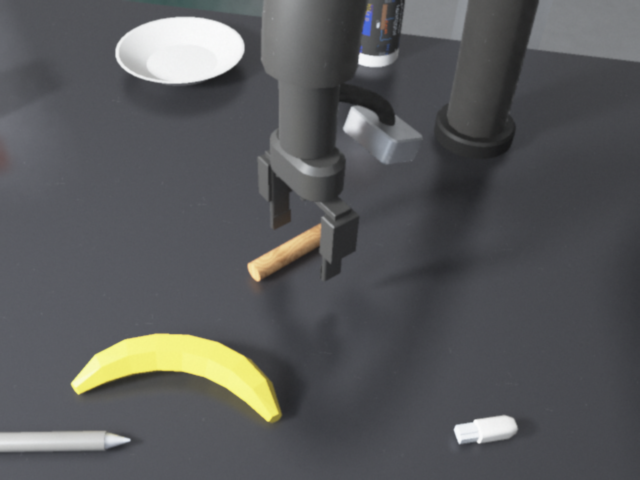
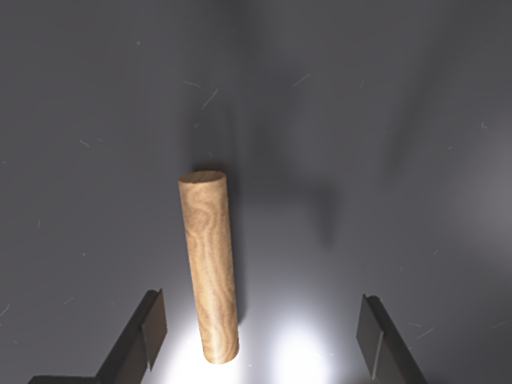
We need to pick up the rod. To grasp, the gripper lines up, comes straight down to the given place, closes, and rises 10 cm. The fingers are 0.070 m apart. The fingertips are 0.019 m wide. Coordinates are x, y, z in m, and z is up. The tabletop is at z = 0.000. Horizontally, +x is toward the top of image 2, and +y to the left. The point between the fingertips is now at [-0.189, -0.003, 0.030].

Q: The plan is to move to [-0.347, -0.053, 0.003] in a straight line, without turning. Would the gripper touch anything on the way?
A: Yes.
